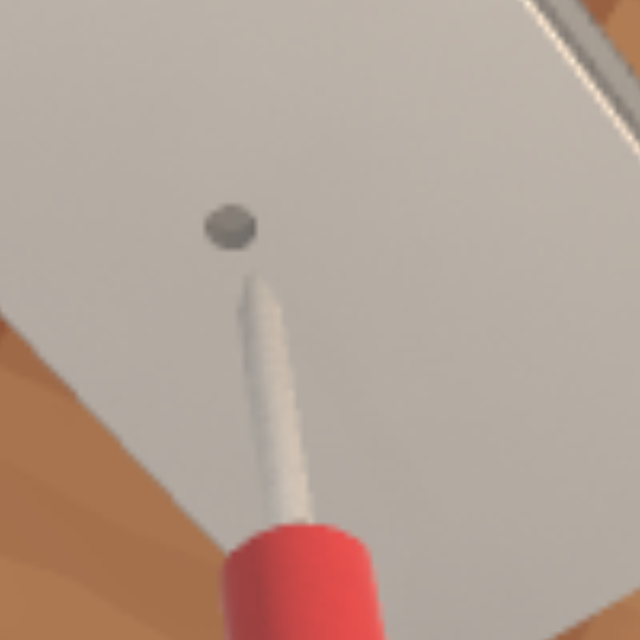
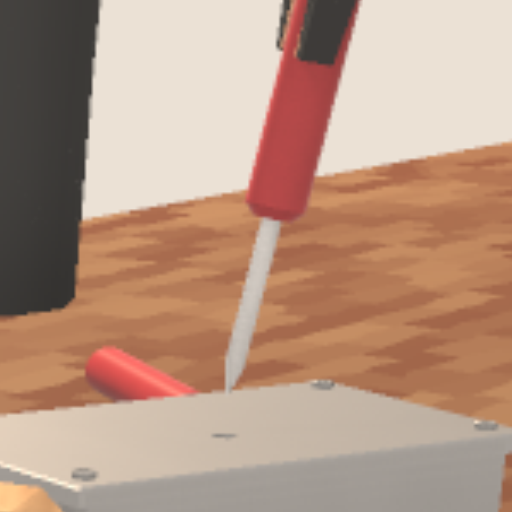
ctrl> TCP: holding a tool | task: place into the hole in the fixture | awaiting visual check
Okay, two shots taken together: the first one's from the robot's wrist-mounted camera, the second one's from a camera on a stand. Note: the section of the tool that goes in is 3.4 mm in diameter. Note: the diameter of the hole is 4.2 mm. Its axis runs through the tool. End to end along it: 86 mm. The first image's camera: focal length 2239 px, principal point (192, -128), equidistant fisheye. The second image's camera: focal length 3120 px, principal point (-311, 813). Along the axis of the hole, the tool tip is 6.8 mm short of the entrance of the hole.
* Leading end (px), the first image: (252, 270)
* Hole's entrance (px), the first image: (231, 227)
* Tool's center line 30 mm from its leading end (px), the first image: (292, 547)
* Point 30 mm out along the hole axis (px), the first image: (226, 434)
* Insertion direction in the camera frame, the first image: [0.03, -0.34, 0.94]
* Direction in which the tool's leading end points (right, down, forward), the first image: [-0.07, -0.50, 0.86]
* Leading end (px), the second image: (226, 395)
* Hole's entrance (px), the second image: (224, 435)
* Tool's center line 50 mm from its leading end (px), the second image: (301, 106)
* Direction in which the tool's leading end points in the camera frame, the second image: [-0.21, 0.95, 0.24]
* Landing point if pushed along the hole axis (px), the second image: (223, 433)
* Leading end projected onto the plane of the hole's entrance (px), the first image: (253, 228)

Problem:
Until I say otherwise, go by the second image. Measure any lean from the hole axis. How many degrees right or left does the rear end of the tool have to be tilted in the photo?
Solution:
9.3° left.

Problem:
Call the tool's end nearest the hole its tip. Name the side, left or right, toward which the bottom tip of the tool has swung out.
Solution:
left

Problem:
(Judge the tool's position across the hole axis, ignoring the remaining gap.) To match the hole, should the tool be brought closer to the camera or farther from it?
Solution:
Closer

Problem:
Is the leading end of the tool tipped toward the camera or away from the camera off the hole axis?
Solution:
Toward

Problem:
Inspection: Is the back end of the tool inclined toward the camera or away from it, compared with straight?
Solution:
The back end is inclined 6.7° away from the camera.
